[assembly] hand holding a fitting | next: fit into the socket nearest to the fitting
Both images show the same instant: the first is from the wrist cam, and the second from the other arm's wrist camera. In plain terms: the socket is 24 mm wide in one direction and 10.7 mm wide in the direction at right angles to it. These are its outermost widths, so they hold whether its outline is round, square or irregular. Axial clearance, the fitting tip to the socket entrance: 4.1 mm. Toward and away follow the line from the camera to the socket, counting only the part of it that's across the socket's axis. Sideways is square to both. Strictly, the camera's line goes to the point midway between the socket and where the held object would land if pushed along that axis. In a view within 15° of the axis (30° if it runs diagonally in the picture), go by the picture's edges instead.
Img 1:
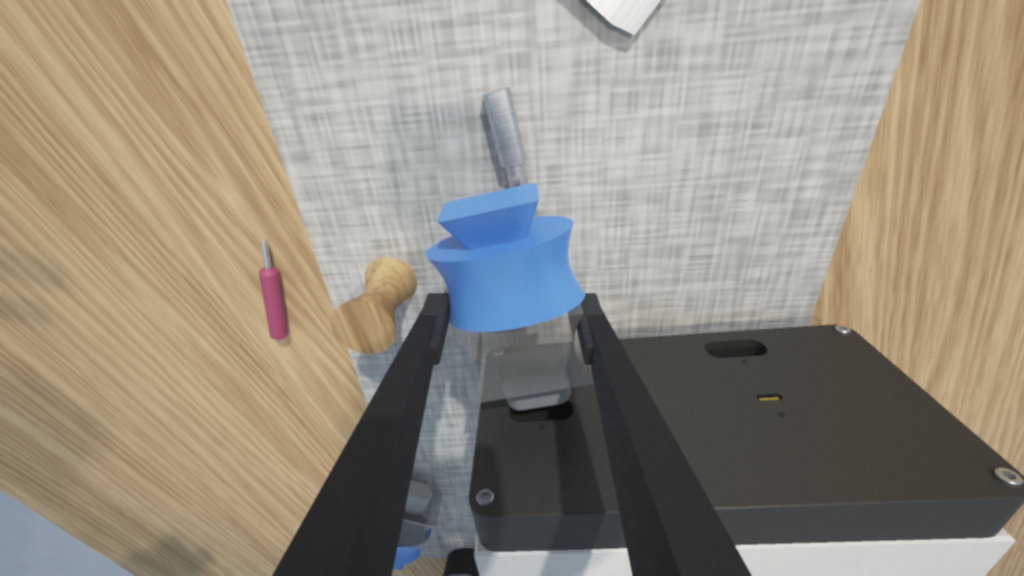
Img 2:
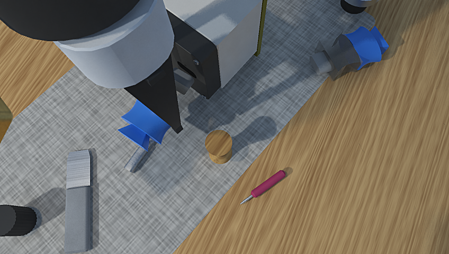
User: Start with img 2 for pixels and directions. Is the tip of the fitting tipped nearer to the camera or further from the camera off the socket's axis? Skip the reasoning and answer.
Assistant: Further
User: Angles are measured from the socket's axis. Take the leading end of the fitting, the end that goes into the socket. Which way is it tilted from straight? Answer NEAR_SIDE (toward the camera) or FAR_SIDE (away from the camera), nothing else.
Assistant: FAR_SIDE
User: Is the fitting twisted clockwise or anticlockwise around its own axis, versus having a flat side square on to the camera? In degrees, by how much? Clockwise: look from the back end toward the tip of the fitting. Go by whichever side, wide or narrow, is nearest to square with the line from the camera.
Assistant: 26° anticlockwise
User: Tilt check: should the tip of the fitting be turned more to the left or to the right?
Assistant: right
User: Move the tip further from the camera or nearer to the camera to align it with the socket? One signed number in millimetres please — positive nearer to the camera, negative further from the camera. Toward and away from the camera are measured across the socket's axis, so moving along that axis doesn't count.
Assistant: 2.0
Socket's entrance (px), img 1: [541, 409]
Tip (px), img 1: [539, 397]
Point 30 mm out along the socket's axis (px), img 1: [534, 346]
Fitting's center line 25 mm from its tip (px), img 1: [525, 345]
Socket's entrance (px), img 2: [186, 69]
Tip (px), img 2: [184, 74]
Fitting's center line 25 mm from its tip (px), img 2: [168, 94]
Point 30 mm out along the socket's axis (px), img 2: [164, 92]
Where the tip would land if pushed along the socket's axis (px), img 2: [187, 71]
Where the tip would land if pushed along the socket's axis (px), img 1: [540, 405]
